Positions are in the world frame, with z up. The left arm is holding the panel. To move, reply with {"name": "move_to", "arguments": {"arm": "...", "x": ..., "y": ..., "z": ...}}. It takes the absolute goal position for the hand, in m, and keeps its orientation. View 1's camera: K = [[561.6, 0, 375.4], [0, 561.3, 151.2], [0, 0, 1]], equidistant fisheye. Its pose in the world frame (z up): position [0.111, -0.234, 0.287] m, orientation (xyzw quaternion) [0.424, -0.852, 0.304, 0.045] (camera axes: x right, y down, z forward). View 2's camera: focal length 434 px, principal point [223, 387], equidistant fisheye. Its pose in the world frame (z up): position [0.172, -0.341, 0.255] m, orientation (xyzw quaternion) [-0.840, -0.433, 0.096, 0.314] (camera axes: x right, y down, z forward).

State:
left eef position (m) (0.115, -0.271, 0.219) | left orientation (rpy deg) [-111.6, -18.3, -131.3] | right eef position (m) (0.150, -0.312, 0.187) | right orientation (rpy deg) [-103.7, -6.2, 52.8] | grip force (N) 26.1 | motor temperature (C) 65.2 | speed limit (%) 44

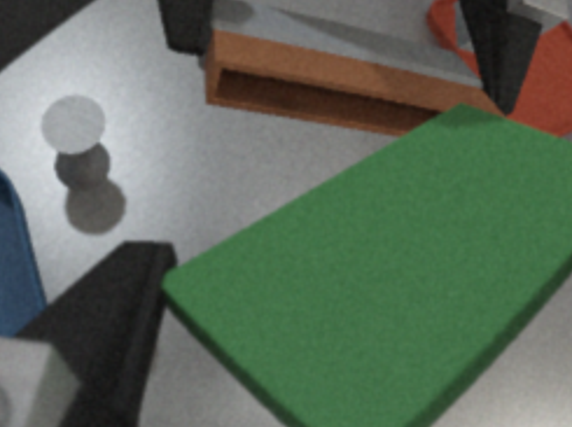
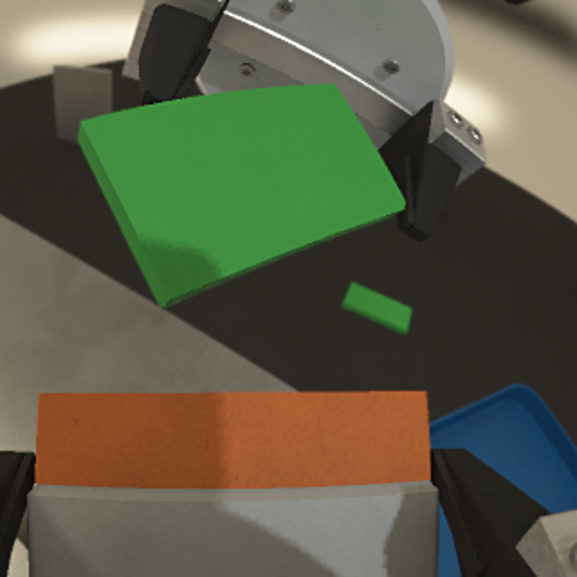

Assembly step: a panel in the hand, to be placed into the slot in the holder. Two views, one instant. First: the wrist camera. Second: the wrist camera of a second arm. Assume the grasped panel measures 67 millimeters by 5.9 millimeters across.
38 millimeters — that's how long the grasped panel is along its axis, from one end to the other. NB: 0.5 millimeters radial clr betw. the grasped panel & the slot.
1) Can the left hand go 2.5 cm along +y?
{"name": "move_to", "arguments": {"arm": "left", "x": 0.115, "y": -0.246, "z": 0.219}}
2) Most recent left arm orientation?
[-111.6, -18.3, -131.3]
